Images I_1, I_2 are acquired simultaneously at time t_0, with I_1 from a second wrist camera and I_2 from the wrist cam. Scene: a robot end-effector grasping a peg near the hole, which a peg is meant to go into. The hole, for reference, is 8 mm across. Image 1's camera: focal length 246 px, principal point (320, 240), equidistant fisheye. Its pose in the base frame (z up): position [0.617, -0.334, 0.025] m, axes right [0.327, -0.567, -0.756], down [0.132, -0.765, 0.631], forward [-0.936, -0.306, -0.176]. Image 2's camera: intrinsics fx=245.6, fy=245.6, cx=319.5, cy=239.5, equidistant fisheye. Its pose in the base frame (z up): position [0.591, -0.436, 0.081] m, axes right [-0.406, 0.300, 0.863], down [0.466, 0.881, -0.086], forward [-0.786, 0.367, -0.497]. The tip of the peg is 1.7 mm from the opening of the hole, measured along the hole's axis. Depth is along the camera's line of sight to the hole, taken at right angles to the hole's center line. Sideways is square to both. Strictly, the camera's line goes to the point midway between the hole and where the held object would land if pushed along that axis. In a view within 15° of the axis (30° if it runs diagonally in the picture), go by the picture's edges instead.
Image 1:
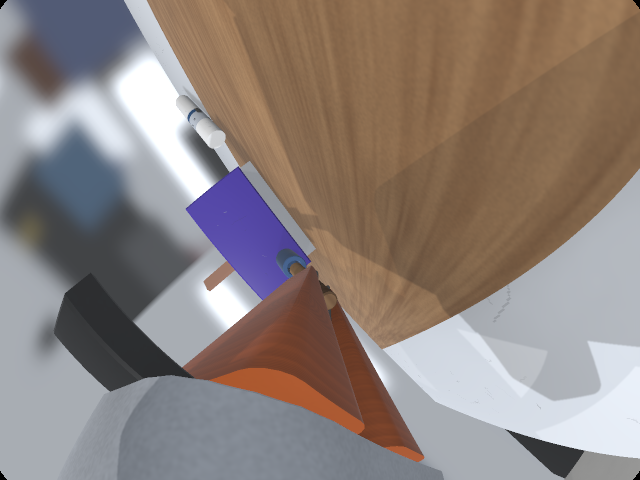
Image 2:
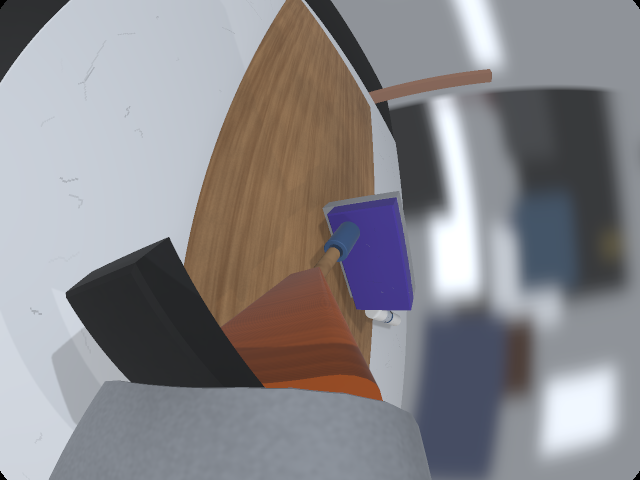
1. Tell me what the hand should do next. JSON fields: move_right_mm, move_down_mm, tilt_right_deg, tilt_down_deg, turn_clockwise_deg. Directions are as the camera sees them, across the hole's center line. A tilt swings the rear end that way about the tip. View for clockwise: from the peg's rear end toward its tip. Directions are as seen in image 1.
{"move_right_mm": -0.2, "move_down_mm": -0.2, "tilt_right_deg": 0, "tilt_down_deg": 0, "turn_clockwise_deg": 0}
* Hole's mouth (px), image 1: (295, 267)
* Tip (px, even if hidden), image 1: (295, 268)
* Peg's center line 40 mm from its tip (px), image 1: (320, 292)
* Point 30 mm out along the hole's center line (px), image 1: (310, 283)
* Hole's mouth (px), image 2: (335, 251)
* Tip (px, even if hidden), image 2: (334, 252)
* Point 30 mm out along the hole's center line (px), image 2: (311, 285)
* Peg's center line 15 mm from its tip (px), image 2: (322, 268)
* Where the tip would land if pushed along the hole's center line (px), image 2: (335, 251)
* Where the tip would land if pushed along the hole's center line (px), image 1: (295, 268)
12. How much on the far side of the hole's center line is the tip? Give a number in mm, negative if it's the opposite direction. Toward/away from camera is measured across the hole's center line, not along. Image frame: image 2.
-0.2
